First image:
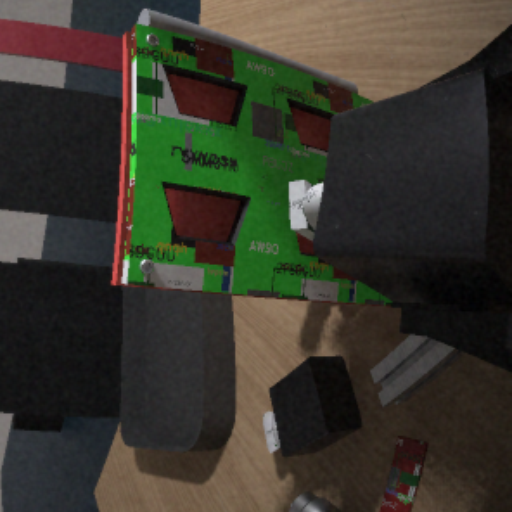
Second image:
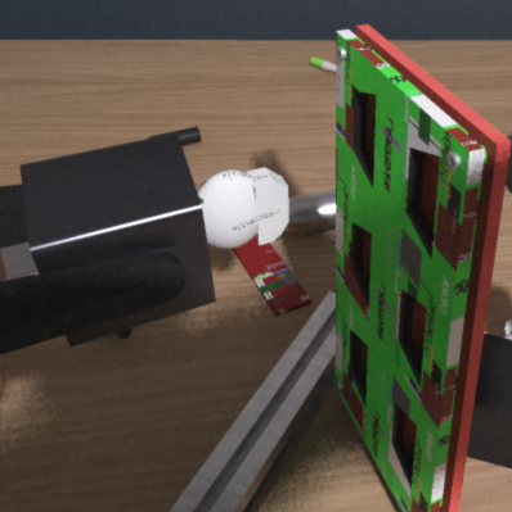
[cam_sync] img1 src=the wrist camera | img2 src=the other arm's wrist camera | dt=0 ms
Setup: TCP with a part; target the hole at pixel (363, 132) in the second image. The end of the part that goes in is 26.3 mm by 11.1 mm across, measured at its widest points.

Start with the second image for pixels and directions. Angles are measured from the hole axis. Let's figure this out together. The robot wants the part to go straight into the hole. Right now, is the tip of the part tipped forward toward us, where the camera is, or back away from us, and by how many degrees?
Forward toward us, 3.3 degrees.

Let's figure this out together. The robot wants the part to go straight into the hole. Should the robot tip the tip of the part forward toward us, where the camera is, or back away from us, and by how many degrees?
Back away from us, 3.3 degrees.

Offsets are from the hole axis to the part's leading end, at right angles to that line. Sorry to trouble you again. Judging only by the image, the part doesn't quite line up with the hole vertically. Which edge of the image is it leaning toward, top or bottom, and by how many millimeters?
Bottom, 14.5 mm

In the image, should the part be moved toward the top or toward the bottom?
Top

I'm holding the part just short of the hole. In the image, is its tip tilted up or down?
Up

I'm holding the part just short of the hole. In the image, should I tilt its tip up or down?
Down

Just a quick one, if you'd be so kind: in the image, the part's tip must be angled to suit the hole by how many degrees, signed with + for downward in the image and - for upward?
+1.7°

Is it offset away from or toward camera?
Away
